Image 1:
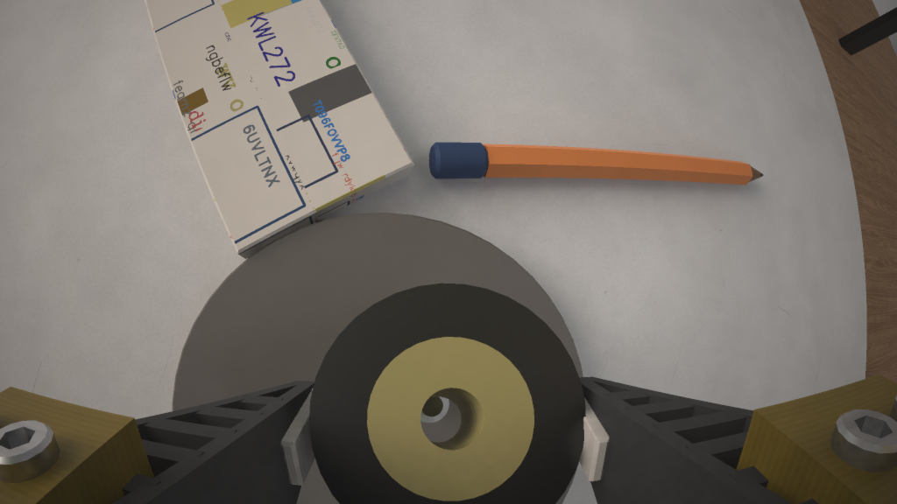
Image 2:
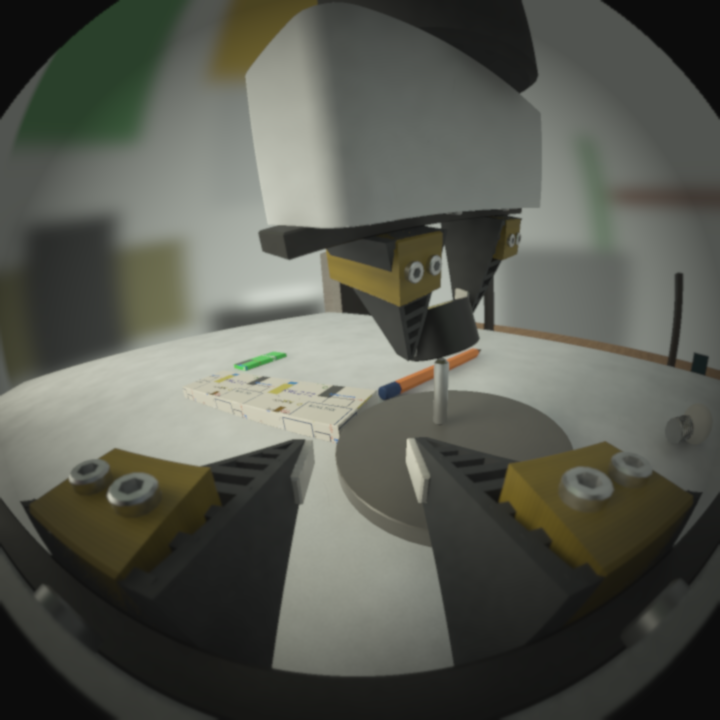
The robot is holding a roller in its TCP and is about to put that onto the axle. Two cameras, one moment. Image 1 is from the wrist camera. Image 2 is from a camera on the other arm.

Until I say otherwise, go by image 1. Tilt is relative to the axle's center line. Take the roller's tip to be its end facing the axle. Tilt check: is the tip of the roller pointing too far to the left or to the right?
right

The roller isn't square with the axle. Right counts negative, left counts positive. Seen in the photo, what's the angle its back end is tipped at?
8°

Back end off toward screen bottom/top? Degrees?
Toward screen top, 14°

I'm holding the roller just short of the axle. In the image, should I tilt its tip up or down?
Up

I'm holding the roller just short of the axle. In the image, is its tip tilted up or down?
Down

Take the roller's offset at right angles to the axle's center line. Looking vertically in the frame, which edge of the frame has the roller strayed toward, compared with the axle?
The bottom edge

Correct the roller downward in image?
No
